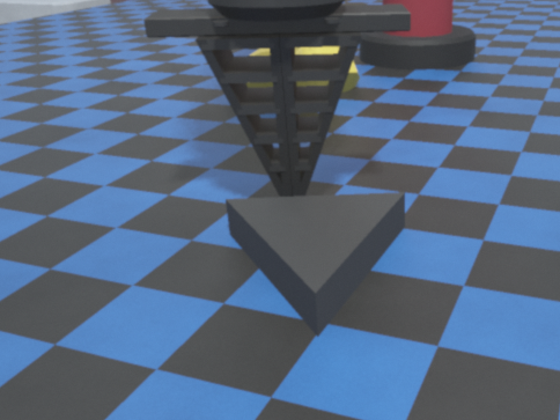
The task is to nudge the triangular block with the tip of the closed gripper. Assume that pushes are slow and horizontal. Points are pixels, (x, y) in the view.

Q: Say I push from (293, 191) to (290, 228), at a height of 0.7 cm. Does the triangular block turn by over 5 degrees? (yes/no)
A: yes
